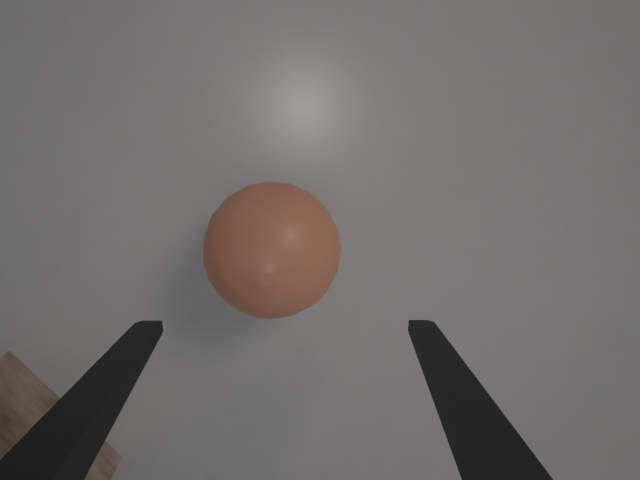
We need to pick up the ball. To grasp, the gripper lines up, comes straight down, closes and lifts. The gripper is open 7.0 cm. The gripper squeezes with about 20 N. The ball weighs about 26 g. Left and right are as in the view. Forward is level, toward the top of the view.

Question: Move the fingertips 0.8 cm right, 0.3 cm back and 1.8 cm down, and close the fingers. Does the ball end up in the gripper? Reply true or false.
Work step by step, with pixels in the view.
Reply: Open fingertips: (207, 303) and (420, 303)
Their height above the table: 2.6 cm
Way in: clear.
The fingers overlap it by 1.1 cm from their tips.
They only catch its edge, so the first finger pushes it aside.
Answer: false
